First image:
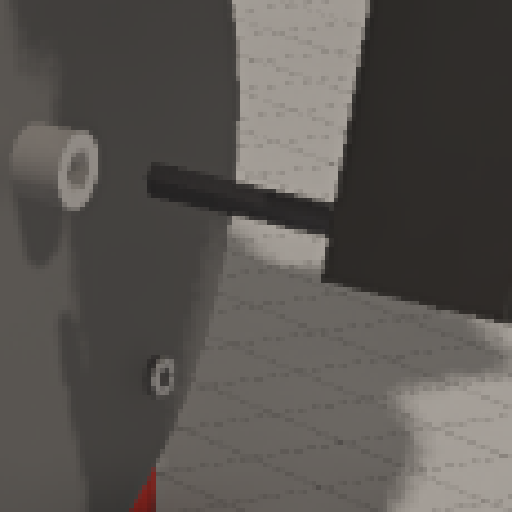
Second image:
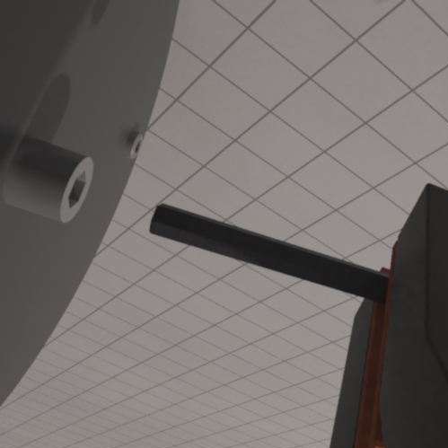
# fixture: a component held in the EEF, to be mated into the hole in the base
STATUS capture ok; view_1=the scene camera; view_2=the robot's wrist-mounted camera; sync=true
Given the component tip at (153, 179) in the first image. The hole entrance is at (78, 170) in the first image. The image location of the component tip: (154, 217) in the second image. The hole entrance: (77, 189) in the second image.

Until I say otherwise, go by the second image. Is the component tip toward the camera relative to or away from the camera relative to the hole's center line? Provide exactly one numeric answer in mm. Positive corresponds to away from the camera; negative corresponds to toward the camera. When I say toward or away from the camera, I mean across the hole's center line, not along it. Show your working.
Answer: The second image: tip at (154, 217), hole at (77, 189)
The first image: tip at (153, 179), hole at (78, 170)
Let g be the gap along the axis, d the offset away from the second image's camera, and s the offset downward in the second image
s ≈ 0.1 mm
In the second image it looks 7.8 mm out along the axis: 0.96 g + 0.27 d = 7.8
In the first image it looks -0.5 mm across the axis (down is positive): 0.73 d - 0.68 s = -0.5
Solving: g = 8.3 mm, d = -0.6 mm
=> -0.6
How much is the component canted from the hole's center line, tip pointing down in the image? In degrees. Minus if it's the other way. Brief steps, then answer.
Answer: Tip at (154, 217)
20 mm back along its center line: (331, 272)
If it were straight, that would be at (330, 277)
The difference has a component of 5.7 px up in the image
At about 8.62 px/mm, that's 5.7 / 8.62 = 0.7 mm
Its back end leans asin(0.7 / 20) = 2° that way, so its tip points down in the image
=> 2
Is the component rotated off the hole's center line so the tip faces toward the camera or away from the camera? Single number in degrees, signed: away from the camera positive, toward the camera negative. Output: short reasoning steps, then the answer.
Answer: If it were straight, the component would be seen about 80° from end-on
It's seen about 81° from end-on
Its back end leans 81 - 80 = 1° away from the camera, so its tip points toward the camera
=> -1
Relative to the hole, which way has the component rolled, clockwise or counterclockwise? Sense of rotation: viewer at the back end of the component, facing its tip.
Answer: Clockwise
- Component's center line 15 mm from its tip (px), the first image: (288, 210)
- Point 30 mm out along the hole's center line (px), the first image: (348, 221)
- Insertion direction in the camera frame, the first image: [-0.87, -0.23, 0.44]
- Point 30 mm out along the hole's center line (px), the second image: (344, 281)
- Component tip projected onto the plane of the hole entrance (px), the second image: (75, 190)
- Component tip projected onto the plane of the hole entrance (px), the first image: (80, 165)
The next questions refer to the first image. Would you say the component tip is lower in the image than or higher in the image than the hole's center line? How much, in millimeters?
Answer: Higher, 0.5 mm
